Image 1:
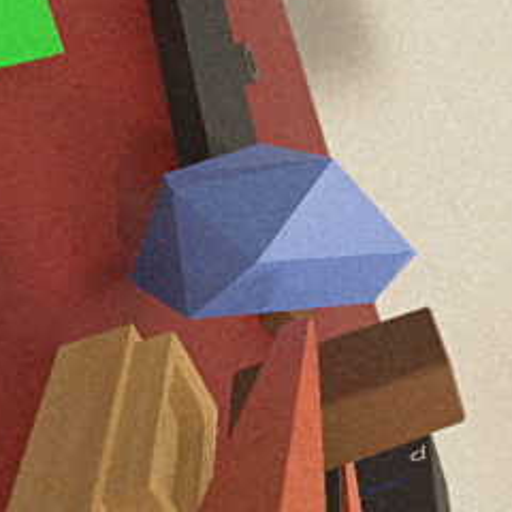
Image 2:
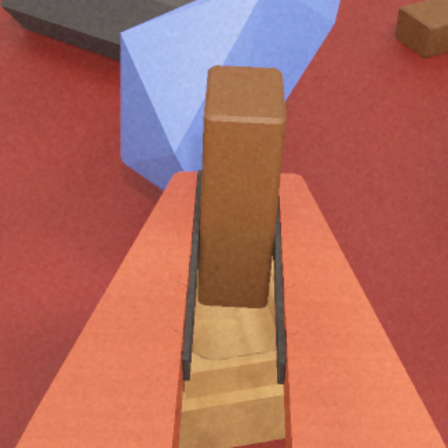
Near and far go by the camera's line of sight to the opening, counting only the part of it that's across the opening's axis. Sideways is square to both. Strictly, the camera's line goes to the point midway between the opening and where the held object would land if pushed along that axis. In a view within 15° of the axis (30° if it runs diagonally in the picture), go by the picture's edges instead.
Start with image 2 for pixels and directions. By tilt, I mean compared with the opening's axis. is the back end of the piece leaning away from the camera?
yes
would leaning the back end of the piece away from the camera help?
no
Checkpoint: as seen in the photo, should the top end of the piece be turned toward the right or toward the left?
left
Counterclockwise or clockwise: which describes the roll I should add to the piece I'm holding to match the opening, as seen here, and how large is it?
Counterclockwise, 14°.
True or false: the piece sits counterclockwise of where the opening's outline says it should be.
False.
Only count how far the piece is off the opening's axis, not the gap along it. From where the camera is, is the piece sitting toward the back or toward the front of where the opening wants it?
front
